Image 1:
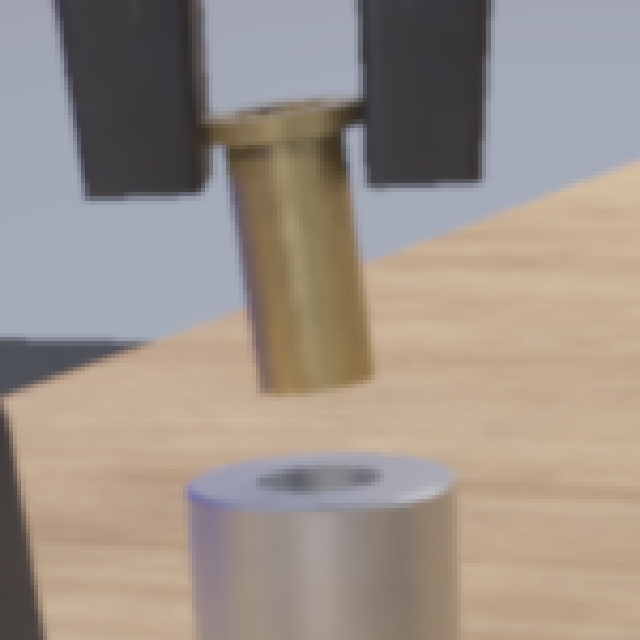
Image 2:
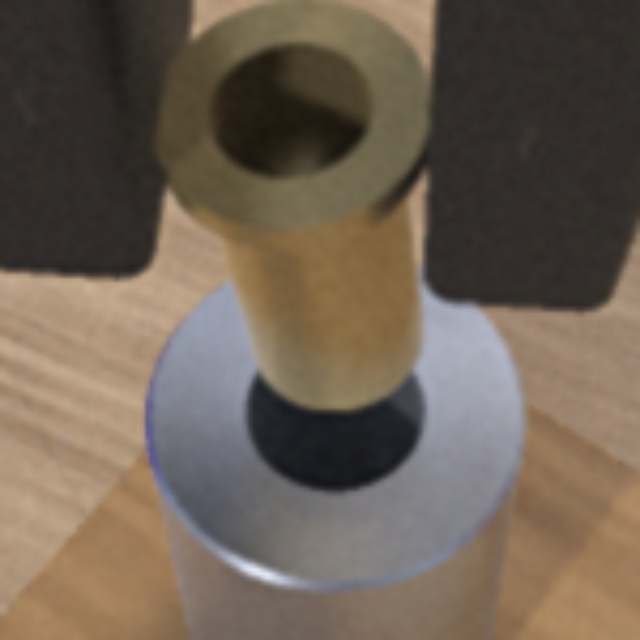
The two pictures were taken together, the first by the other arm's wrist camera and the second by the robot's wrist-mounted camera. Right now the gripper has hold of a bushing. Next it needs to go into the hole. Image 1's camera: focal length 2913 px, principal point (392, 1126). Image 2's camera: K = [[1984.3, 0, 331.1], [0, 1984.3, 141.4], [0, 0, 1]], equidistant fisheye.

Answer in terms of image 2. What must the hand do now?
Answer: Tilt the bushing's upper end 5 degrees right, pivoting on its bottom. Shift the bushing 1.1 mm to the near side. Then push it straight in.
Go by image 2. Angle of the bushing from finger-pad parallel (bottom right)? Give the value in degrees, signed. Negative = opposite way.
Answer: 5
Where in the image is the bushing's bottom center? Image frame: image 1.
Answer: (317, 382)
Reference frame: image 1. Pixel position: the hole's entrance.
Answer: (320, 478)
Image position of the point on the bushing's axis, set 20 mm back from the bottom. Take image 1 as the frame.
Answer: (283, 138)
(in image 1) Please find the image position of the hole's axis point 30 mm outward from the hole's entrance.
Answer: (302, 111)
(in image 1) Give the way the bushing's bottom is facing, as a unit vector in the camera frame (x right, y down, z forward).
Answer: [0.13, 0.91, 0.40]
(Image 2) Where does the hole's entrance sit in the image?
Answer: (335, 409)
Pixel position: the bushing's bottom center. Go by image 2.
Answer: (337, 332)
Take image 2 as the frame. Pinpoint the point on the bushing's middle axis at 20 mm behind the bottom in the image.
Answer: (296, 136)
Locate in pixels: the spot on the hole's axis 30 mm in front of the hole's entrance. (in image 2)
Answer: (327, 132)
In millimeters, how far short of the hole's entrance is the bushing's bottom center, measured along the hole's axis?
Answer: 7.9 mm
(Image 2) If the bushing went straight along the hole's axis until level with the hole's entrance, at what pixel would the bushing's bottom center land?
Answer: (339, 393)
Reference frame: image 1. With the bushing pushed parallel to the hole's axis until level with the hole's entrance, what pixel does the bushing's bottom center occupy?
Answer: (322, 475)
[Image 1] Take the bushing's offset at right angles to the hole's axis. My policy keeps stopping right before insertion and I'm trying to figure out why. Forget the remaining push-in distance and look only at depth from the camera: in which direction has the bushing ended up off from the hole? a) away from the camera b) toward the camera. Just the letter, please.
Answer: a
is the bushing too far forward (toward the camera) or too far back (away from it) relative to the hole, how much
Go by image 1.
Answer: too far back, 1.1 mm
